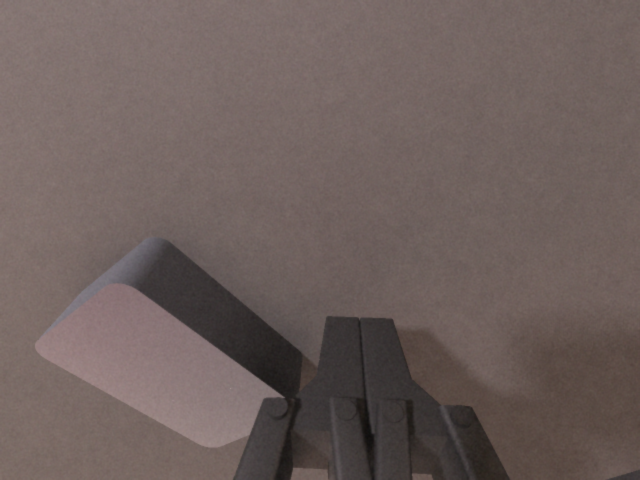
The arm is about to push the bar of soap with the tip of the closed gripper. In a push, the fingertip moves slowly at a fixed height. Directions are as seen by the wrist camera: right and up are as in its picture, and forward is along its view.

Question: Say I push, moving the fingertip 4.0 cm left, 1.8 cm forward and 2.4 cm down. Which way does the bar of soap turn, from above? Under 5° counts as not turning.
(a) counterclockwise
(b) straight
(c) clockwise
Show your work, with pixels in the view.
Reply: The push goes from (357, 337) to (241, 388).
In the view, it goes mostly left.
The center of mass is at (186, 354). Projected to the push's height, it's at (180, 367).
The push's line passes below the center of mass.
Pushing left, below the center of mass, turns it clockwise.
Answer: c
